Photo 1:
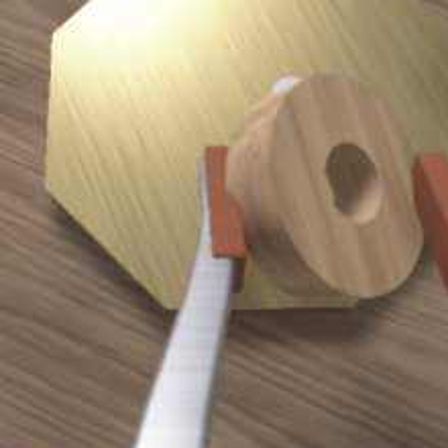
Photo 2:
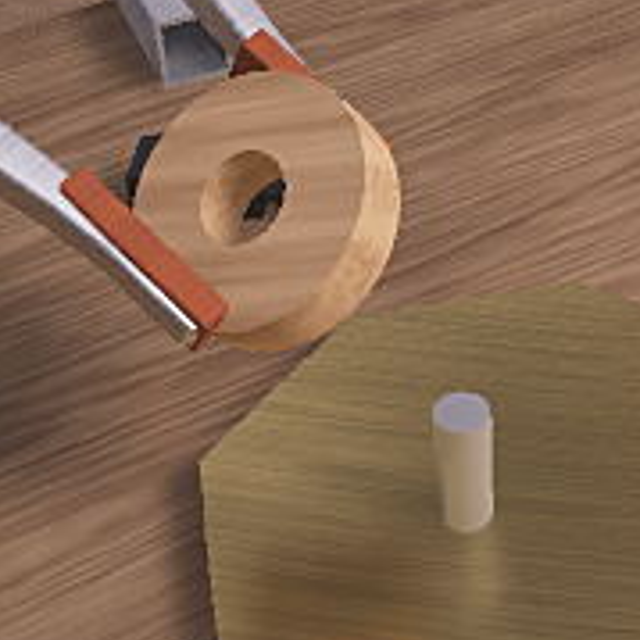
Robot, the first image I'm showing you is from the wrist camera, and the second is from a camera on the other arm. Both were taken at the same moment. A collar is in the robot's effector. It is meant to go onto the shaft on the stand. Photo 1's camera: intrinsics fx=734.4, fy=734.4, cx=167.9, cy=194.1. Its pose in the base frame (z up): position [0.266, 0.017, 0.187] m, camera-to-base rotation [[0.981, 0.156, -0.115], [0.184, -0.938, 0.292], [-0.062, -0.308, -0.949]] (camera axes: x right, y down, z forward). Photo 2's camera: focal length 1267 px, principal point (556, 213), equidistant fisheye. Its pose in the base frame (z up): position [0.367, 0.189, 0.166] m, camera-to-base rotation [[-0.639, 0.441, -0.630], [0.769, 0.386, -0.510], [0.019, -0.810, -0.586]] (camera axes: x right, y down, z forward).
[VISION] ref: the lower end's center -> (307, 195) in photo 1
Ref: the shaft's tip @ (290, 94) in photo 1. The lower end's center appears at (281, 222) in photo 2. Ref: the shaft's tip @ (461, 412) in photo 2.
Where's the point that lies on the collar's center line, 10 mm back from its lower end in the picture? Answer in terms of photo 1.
(348, 184)

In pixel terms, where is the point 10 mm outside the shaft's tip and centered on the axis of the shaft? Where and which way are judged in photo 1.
(295, 73)

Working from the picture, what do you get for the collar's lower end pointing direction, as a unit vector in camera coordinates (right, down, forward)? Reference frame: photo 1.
[-0.58, 0.21, 0.79]

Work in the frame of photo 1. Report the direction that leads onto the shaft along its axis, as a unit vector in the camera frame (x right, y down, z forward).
[0.06, 0.31, 0.95]

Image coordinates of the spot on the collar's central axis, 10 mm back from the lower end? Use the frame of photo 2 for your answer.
(246, 200)

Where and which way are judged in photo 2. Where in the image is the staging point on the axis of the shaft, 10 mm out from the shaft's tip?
(459, 363)

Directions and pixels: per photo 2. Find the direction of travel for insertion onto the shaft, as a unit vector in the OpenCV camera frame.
[-0.02, 0.81, 0.59]

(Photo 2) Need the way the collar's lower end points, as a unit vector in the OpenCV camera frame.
[0.33, 0.33, 0.89]

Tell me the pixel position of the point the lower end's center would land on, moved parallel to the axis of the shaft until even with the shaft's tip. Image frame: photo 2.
(297, 336)

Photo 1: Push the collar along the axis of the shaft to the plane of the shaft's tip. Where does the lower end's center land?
(295, 228)

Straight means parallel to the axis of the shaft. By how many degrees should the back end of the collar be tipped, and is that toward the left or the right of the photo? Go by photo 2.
25.4°, toward the right.

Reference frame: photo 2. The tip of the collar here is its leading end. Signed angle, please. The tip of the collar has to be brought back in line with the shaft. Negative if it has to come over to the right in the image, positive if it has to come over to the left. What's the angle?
25.4°

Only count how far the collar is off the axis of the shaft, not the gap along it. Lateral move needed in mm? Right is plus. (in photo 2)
24.3 mm

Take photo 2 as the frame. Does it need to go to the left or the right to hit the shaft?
right

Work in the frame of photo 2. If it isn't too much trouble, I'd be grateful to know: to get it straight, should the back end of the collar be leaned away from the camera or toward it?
Away

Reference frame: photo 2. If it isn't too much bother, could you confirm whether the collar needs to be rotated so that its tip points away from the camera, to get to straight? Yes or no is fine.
No

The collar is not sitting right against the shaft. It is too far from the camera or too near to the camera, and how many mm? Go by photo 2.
Too far from the camera, by 20.8 mm.

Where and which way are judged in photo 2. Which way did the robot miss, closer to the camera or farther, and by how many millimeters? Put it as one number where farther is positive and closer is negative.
+20.8 mm
